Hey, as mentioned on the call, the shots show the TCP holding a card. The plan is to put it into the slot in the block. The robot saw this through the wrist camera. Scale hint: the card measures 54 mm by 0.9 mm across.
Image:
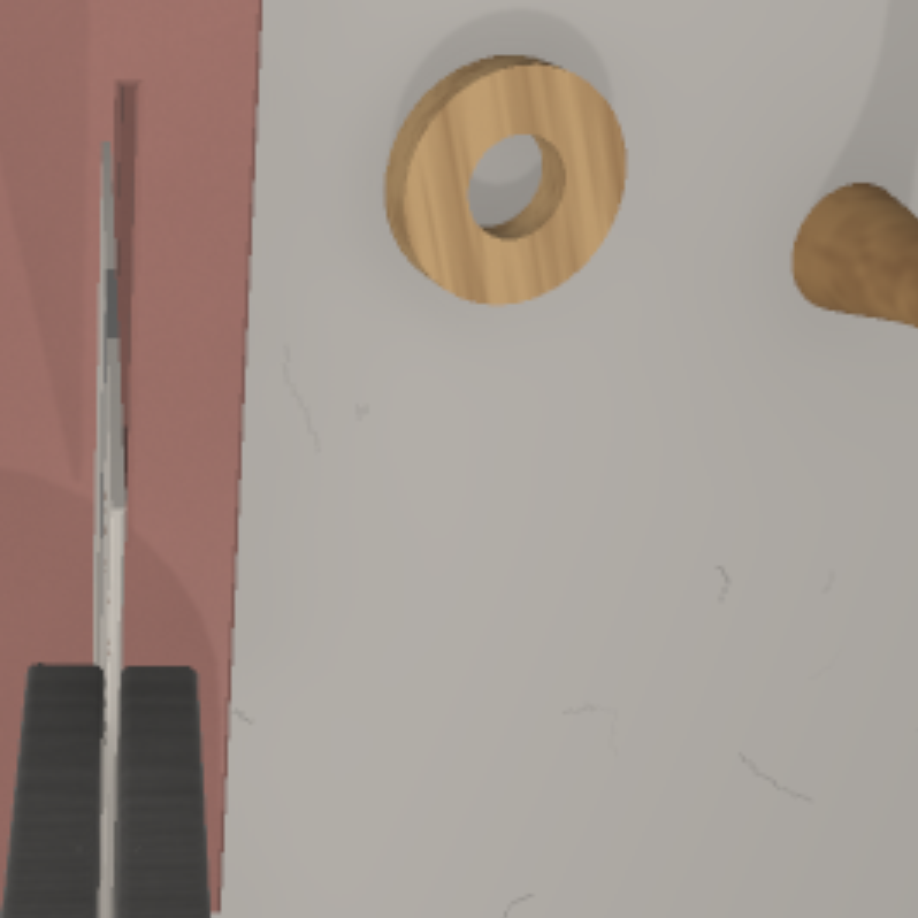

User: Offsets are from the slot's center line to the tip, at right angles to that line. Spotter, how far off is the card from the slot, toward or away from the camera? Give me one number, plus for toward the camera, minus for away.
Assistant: -3.0 mm

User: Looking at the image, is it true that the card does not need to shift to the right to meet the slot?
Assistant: No

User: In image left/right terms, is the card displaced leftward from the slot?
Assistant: Yes

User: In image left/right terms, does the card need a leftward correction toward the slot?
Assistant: No
